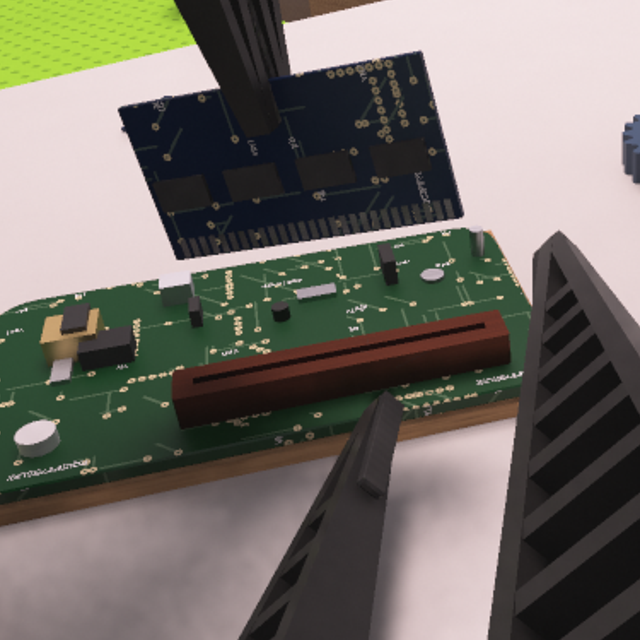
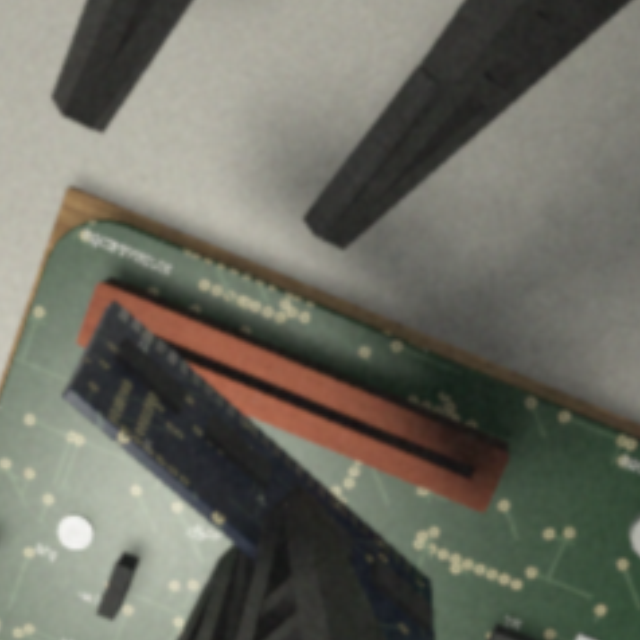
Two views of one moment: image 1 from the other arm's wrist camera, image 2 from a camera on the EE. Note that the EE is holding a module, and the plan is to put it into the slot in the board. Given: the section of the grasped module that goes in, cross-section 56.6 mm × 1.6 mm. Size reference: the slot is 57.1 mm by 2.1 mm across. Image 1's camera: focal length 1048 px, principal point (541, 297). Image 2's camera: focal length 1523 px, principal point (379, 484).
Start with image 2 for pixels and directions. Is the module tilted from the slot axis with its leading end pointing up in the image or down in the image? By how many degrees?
Up, 10°
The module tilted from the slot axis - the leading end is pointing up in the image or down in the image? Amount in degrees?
Up, 10°
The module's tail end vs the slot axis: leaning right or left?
Right
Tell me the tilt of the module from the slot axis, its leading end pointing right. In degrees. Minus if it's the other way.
-4
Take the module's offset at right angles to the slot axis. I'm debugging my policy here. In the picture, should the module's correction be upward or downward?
Upward
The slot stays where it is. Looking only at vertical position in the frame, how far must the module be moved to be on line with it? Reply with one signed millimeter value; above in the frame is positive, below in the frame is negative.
+1.2 mm
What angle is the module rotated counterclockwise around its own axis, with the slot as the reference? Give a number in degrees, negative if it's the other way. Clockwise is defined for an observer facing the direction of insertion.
-23
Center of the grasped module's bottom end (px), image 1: (316, 238)
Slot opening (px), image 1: (343, 352)
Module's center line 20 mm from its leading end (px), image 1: (283, 135)
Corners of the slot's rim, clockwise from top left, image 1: (194, 377), (482, 322), (484, 328), (194, 383)
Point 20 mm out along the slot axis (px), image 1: (327, 263)
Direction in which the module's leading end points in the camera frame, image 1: [0.21, 0.88, 0.43]
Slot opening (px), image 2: (293, 399)
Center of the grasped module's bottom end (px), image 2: (275, 448)
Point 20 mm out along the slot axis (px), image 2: (274, 430)
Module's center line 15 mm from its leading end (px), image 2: (268, 499)
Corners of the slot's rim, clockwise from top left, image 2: (116, 317), (474, 466), (468, 479), (111, 330)
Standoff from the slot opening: 24.9 mm
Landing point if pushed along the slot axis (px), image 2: (298, 407)
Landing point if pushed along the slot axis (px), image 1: (336, 351)
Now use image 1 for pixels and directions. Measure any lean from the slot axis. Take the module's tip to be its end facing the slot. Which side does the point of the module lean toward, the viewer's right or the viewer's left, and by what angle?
The viewer's right, 8°
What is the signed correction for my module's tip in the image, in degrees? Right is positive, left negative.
-8°
